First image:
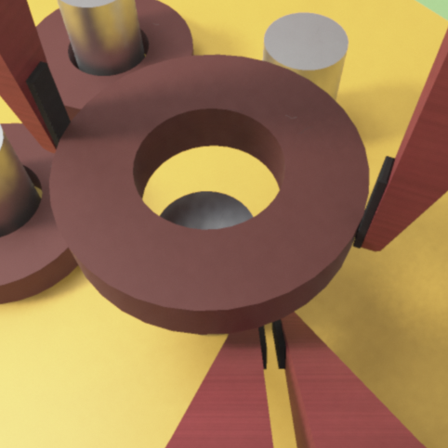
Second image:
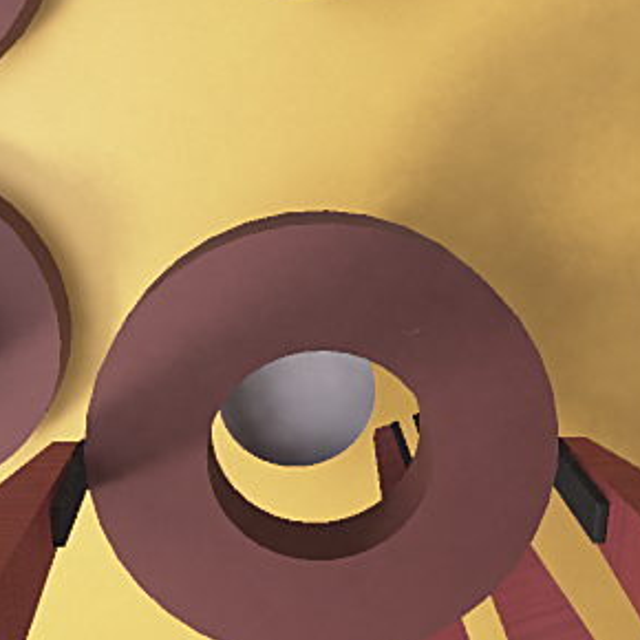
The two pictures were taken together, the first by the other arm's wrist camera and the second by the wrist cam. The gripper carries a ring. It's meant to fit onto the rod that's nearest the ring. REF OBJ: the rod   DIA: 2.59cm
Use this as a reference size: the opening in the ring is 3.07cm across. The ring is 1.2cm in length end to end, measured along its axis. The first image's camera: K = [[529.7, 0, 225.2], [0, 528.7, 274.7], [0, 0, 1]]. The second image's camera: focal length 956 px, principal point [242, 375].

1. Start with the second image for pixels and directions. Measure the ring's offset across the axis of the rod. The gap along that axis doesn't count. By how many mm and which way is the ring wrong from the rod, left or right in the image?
2.3 mm right
